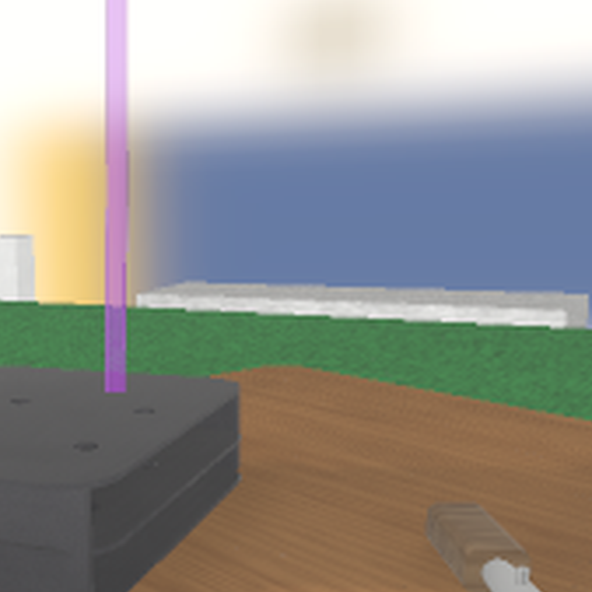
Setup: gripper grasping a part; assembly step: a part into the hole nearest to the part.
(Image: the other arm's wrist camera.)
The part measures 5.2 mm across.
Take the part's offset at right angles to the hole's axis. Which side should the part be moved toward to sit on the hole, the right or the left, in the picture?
left
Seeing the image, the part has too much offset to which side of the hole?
The right
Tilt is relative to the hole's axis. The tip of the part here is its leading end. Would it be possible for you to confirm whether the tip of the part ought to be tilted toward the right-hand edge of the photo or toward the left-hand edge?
It ought to be tilted toward the right-hand edge.
